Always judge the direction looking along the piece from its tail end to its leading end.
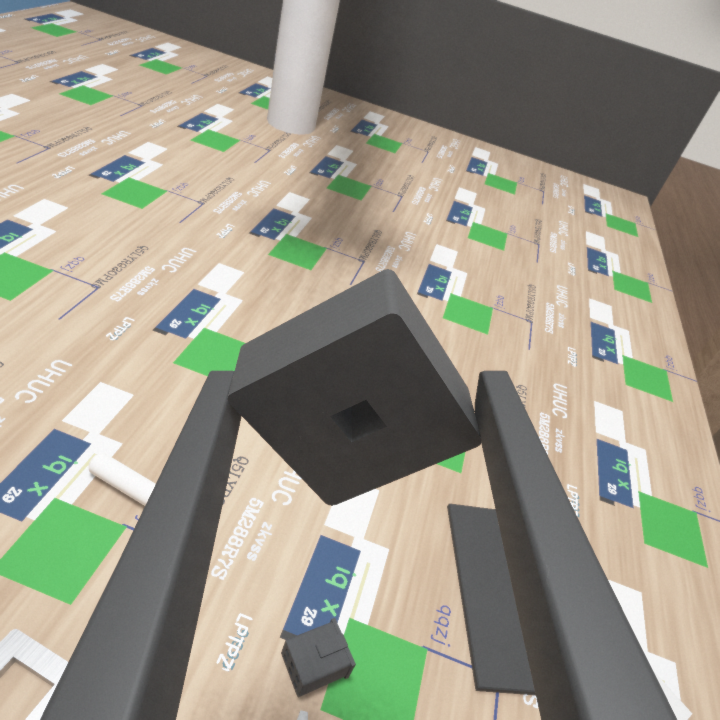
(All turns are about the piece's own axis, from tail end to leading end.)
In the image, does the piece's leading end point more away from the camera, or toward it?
Away

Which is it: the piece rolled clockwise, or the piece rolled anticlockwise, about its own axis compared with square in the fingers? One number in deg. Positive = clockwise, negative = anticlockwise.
-31
